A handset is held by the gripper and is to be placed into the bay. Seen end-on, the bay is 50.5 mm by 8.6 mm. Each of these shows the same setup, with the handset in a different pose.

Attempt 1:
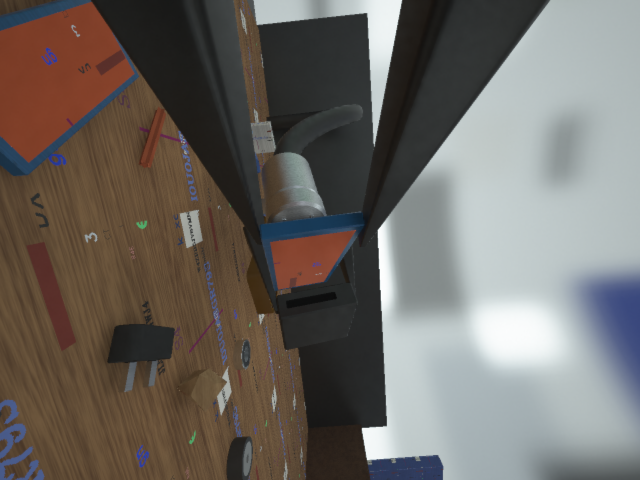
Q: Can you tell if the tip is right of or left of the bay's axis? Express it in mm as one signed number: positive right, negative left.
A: -10.9
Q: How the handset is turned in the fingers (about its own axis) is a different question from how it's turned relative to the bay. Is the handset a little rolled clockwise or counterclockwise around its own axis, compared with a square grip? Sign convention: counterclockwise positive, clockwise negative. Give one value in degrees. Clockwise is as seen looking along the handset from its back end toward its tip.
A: 12
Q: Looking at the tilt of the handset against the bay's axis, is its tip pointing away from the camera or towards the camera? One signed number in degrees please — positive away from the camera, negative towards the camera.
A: 20
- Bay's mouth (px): [311, 299]

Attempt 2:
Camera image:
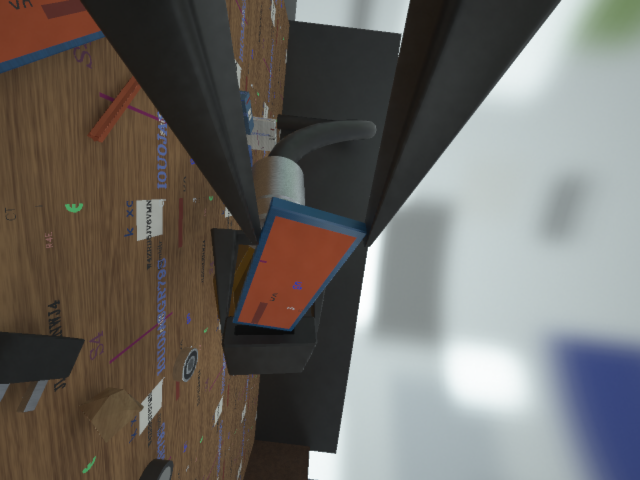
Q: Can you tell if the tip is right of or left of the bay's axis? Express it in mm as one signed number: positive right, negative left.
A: -2.1
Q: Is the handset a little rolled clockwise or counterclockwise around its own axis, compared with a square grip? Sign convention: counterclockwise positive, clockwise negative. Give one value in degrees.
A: 0
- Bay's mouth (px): [265, 329]

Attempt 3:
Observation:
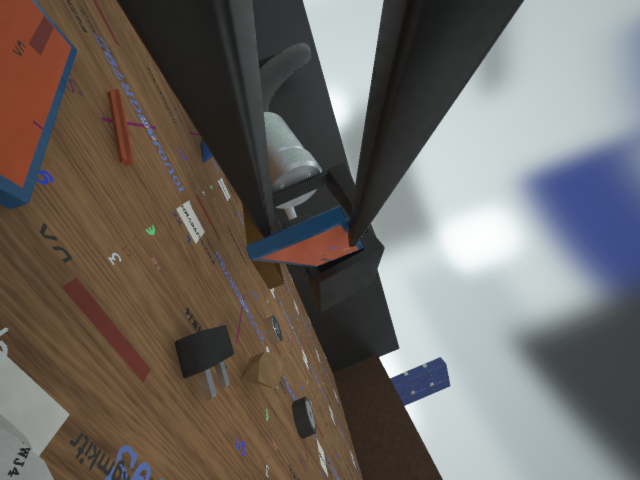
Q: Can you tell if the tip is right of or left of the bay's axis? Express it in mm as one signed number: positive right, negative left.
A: -3.9
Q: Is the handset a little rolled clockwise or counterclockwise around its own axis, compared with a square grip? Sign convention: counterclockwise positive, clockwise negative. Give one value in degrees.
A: 22
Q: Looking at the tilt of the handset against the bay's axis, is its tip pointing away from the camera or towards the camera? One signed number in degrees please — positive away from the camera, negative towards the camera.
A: 25
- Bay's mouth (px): [340, 257]

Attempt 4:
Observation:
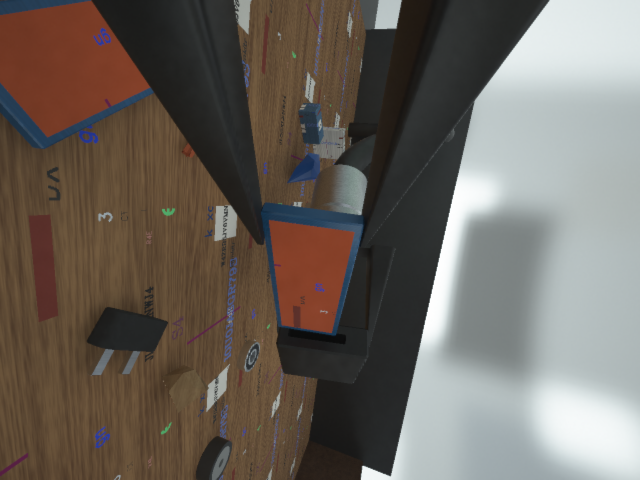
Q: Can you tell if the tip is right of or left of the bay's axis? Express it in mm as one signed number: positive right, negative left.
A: -8.7
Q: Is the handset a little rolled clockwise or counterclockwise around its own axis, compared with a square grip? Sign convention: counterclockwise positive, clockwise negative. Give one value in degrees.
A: -8
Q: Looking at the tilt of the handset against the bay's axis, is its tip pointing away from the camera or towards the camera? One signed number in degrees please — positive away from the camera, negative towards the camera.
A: -1
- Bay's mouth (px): [317, 335]

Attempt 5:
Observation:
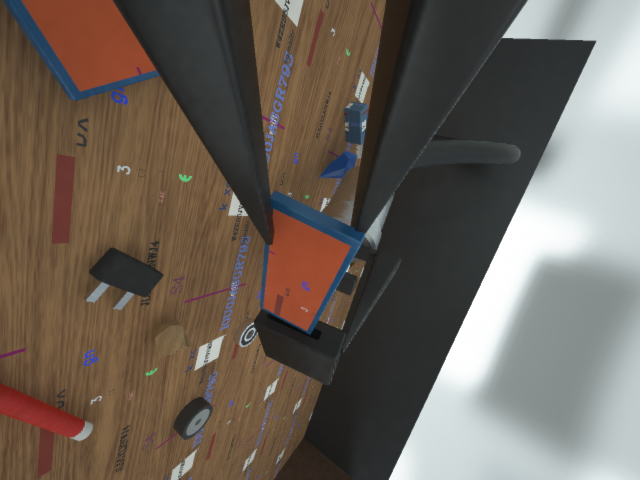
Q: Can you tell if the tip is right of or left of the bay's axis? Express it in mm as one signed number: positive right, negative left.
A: -5.7
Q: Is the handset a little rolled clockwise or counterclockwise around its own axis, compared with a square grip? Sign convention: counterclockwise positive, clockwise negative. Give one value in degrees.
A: -24
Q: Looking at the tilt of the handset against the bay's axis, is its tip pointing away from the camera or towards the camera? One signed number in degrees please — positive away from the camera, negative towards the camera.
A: 5
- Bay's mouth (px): [293, 324]

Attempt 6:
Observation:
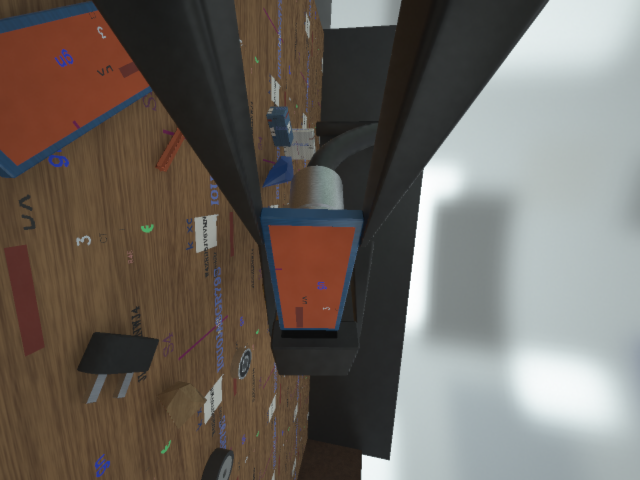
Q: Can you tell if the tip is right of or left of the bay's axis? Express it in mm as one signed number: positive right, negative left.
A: 0.0
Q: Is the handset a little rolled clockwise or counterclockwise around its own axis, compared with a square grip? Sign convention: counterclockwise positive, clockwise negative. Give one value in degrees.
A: 0
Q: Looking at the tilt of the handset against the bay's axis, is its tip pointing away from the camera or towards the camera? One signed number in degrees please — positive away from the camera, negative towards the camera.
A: 0
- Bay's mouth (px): [309, 333]

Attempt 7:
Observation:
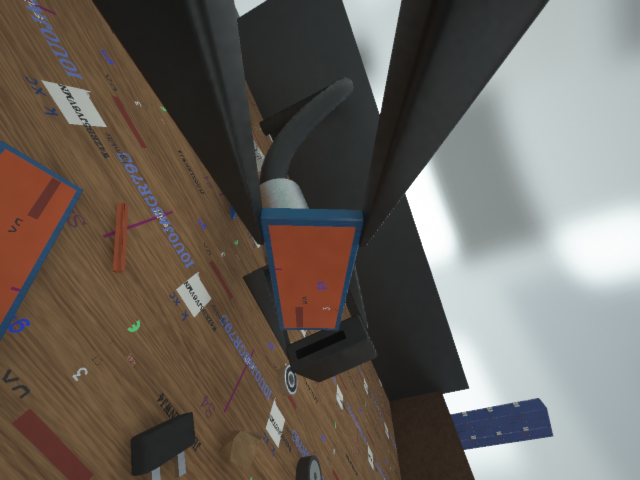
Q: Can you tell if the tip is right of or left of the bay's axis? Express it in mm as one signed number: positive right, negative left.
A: 0.2
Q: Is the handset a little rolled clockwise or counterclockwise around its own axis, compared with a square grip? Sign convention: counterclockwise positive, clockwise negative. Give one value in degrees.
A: 0
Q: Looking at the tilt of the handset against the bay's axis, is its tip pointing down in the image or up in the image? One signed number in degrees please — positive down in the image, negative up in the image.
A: 7
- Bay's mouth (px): [320, 344]

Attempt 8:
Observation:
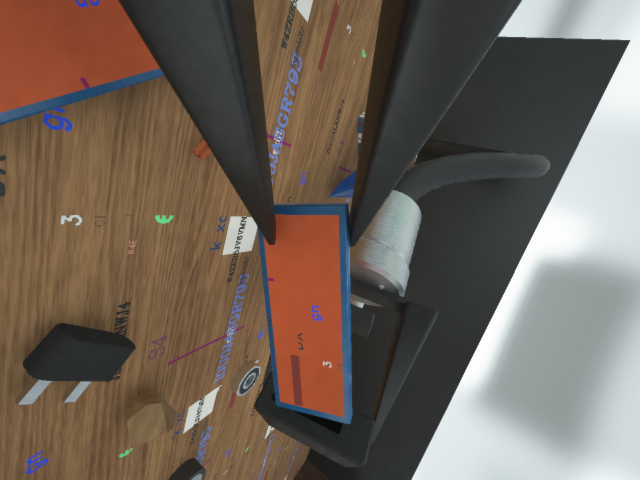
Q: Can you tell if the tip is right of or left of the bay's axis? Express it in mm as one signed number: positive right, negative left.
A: 4.3
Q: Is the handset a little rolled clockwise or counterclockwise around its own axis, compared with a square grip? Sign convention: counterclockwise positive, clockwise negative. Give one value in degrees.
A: -19
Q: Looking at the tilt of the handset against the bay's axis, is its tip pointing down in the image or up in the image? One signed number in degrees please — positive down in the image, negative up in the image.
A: 34
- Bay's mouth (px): [306, 409]
